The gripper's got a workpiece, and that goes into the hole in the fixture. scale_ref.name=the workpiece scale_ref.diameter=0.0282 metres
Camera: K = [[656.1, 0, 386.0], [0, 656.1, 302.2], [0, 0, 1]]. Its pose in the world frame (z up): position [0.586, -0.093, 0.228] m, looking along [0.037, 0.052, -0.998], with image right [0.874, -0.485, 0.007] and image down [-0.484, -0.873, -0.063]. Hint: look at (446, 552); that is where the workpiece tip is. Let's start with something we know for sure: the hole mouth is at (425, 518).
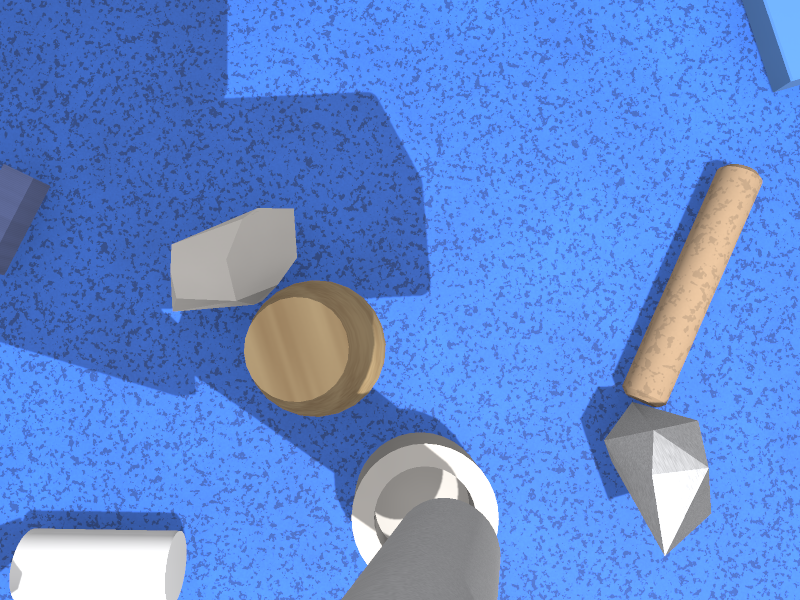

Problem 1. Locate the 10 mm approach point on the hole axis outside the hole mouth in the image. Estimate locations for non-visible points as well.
(427, 527)
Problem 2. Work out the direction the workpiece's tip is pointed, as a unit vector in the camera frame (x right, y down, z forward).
[0.19, 0.10, 0.98]
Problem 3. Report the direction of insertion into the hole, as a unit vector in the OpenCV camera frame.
[-0.01, 0.06, 1.00]
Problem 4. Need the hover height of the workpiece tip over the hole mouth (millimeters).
26.3 mm
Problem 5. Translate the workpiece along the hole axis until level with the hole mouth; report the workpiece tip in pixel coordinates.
(437, 525)
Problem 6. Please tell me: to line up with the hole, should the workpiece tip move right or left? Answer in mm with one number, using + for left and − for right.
3.0
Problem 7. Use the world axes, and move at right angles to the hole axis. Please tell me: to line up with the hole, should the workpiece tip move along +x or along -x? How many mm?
-x, 2.2 mm
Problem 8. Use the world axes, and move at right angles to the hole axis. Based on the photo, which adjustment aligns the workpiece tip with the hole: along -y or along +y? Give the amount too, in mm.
+y, 3.7 mm
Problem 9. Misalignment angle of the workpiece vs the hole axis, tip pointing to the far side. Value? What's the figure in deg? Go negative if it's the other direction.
6
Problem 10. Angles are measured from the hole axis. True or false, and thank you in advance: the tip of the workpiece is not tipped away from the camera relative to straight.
False
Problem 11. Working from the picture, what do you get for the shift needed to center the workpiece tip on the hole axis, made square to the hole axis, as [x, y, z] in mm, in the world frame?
[-2.2, 3.7, 0.0]
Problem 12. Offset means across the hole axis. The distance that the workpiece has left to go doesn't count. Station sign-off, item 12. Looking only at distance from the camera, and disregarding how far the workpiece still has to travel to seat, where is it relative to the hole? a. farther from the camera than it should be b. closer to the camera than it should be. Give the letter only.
a
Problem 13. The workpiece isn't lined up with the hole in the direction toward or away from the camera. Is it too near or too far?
Too far
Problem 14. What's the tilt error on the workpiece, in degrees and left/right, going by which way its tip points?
10° right
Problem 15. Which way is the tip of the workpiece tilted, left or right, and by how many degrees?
Right, 10 degrees
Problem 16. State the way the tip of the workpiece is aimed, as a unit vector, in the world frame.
[0.15, -0.13, -0.98]
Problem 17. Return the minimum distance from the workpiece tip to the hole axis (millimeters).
4.3 mm
